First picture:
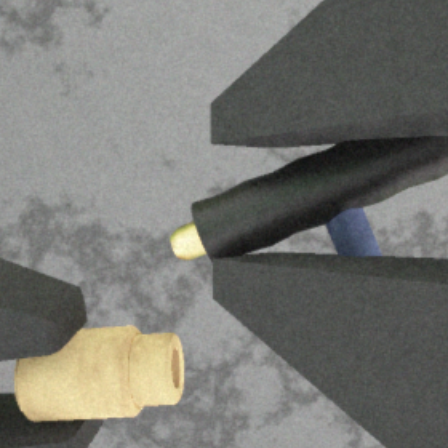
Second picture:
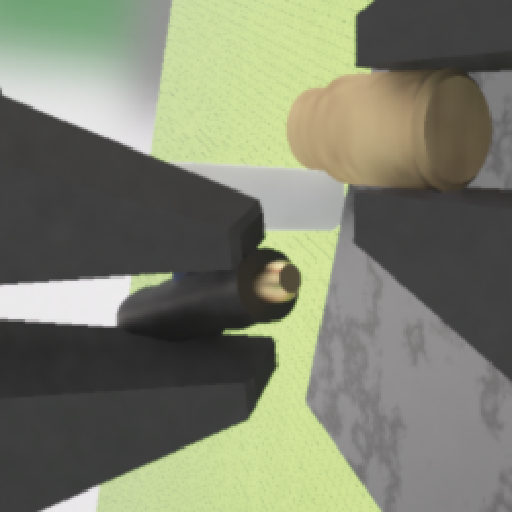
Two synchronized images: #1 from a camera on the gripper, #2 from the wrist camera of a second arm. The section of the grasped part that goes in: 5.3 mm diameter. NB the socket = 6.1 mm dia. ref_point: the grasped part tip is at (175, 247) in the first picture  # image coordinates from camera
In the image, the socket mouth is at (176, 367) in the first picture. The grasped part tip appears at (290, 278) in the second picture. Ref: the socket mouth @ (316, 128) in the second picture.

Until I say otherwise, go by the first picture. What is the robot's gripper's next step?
Tilt the grasped part's tail end 17° down in the image and 4° away from the camera, pivoting on its tip. Move the grasped part 18.0 mm down in the image and 8.2 mm away from the camera. Then slide it straight in.
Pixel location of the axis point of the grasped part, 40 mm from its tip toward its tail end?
(434, 140)
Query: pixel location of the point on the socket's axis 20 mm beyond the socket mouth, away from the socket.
(304, 360)
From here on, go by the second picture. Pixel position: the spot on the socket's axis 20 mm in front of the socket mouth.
(227, 128)
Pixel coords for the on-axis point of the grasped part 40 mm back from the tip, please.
(149, 317)
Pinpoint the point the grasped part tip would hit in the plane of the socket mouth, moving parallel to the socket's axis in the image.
(304, 281)
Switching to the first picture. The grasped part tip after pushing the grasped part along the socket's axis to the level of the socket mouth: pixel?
(156, 248)
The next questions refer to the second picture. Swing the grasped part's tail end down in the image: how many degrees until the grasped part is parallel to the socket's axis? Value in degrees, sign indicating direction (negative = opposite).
-17
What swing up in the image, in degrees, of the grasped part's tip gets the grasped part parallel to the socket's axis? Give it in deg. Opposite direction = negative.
-17
